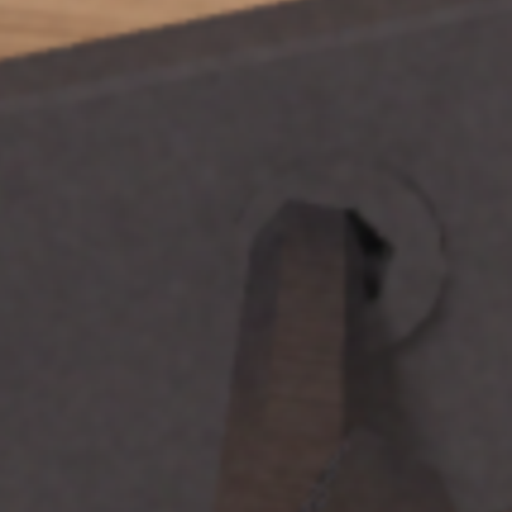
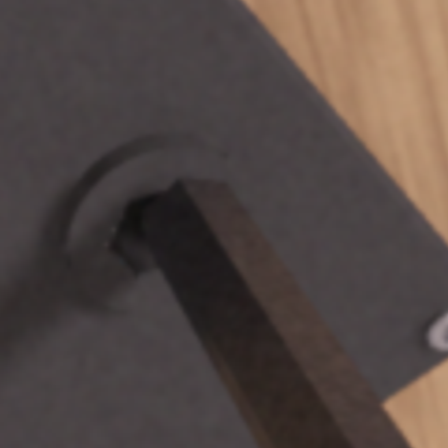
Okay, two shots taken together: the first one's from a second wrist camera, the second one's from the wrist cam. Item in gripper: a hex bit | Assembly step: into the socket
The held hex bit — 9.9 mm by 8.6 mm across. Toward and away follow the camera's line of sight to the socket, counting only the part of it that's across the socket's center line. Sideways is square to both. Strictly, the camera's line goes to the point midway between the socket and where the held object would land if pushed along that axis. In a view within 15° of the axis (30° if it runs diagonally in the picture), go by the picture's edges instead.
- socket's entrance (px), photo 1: [338, 262]
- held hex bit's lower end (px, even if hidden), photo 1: [308, 245]
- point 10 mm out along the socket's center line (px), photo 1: [332, 306]
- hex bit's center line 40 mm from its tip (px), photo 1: [294, 475]
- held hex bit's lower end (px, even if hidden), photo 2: [185, 214]
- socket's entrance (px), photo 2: [159, 233]
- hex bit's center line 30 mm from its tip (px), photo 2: [290, 382]
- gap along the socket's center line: 3.1 mm
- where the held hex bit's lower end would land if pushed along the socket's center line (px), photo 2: [176, 201]
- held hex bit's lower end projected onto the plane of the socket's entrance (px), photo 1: [310, 233]
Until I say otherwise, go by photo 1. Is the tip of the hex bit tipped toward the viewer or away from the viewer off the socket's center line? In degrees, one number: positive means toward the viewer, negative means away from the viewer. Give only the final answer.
0
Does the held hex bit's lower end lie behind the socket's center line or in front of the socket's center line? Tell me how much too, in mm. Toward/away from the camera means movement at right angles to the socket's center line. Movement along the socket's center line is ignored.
in front, 2.5 mm
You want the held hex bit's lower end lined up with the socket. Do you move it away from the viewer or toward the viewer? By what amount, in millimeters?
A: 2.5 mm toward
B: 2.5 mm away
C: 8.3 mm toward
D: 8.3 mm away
B
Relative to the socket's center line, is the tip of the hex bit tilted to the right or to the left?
left
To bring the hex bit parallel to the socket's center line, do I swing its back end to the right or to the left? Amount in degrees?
left, 3 degrees
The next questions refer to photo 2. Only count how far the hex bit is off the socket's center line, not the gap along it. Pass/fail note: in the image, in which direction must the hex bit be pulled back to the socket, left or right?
Left
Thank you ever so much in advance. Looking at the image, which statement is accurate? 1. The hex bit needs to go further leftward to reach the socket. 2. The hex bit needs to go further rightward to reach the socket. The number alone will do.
1
